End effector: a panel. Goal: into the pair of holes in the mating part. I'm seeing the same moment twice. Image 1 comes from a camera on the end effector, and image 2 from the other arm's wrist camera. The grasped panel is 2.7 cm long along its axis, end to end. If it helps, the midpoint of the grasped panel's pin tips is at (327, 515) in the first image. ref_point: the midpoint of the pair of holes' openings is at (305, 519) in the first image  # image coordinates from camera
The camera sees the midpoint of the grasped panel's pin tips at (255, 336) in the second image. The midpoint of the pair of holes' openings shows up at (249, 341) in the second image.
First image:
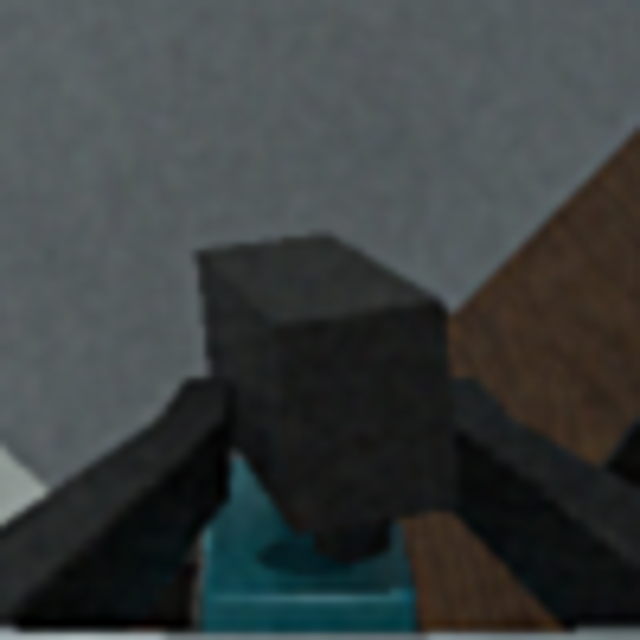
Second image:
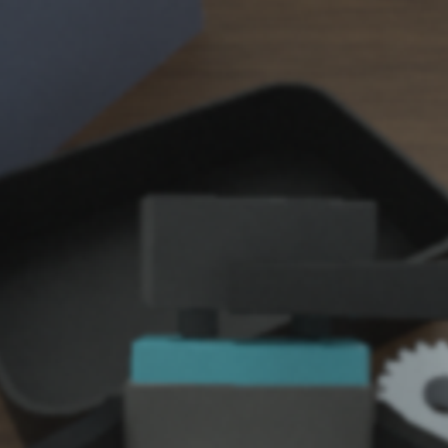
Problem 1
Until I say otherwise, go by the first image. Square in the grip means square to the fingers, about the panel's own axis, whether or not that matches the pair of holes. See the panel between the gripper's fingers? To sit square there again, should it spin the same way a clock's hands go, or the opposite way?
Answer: It should spin the same way as a clock's hands, by 12°.
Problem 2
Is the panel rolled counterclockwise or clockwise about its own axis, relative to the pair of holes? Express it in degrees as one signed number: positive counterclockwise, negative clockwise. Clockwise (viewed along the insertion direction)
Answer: +12
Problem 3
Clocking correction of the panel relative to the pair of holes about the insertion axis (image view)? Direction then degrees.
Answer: CW 12 deg
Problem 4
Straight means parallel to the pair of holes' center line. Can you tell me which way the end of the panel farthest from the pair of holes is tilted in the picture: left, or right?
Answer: Left
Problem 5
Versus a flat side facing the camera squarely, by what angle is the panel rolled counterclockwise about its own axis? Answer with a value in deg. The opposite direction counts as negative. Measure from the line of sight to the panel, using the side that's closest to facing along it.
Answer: +12
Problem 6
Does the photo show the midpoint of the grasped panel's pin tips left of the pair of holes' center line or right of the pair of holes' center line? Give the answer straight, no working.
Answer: Right
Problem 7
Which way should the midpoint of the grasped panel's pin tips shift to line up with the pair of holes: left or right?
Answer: Left
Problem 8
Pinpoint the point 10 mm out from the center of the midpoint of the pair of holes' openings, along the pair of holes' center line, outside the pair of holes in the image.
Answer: (305, 430)
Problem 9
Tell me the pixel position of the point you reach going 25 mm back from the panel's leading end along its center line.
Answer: (307, 286)
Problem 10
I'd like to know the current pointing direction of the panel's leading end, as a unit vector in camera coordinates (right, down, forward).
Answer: [0.09, 0.98, 0.16]
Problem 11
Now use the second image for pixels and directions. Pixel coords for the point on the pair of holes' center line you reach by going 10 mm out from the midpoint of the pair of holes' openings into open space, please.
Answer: (249, 289)
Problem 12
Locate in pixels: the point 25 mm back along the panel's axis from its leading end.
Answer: (257, 207)
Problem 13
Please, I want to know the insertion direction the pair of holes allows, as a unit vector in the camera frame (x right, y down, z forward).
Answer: [-0.01, 1.00, 0.02]
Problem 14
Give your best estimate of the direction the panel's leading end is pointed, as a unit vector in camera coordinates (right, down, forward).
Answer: [-0.02, 0.99, 0.11]
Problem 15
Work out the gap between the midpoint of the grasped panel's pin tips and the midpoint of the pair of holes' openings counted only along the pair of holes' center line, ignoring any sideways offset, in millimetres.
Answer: 0.9 mm
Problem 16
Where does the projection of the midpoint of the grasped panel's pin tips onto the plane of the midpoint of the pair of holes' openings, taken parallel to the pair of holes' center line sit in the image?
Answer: (254, 340)
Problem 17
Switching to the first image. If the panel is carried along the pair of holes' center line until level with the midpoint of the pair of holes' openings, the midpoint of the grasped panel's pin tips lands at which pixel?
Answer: (327, 523)
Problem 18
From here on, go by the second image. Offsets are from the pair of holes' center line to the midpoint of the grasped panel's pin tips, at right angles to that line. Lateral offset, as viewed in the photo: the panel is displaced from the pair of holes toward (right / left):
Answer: Right
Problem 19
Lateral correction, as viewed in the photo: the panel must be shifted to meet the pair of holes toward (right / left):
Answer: Left
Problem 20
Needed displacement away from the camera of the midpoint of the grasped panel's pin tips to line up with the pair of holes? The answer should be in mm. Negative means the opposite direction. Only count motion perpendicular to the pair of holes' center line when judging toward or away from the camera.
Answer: -2.4
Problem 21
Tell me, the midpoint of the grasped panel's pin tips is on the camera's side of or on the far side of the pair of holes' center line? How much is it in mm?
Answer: Far side, 2.4 mm
